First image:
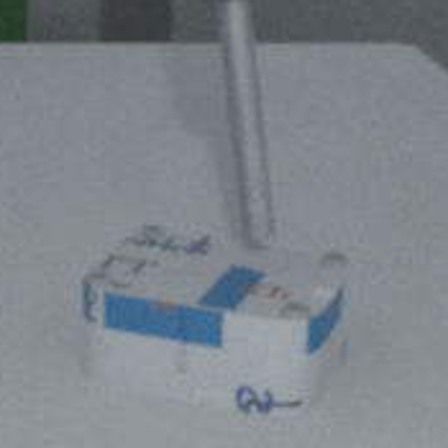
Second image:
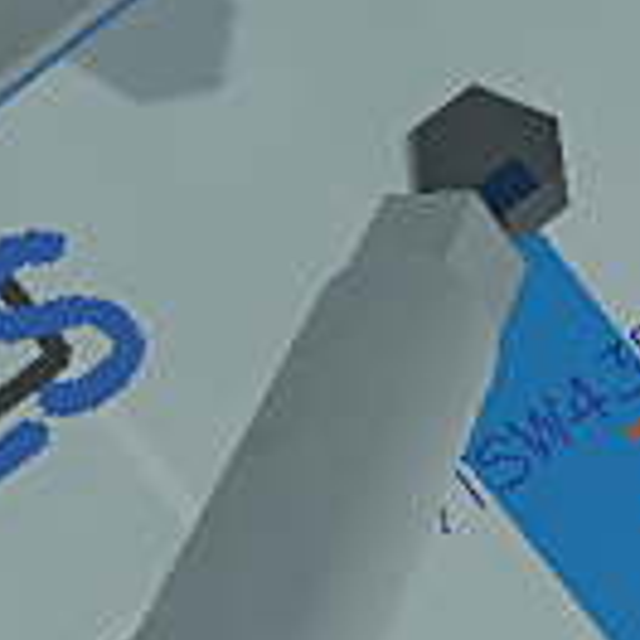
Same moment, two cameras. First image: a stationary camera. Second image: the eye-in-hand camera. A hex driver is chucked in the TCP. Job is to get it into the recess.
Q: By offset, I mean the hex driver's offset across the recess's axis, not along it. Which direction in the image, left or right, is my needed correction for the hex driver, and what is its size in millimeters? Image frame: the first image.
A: Right, 3.1 mm
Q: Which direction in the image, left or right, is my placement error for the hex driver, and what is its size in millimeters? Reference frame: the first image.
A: Left, 3.1 mm
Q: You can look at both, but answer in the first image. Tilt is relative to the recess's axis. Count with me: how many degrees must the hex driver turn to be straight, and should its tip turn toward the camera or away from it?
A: 1.6 degrees, away from the camera.
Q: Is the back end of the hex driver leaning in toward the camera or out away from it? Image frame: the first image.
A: away
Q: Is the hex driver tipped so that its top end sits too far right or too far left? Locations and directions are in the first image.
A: left
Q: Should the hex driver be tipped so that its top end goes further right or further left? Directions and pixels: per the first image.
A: right
